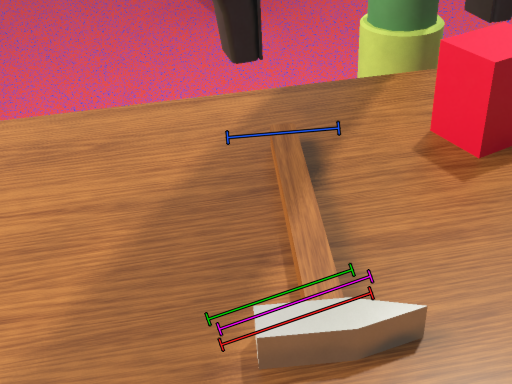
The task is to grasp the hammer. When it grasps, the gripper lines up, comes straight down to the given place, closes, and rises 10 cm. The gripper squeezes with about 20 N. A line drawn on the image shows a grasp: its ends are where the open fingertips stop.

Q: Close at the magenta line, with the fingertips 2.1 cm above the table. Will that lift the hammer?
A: No
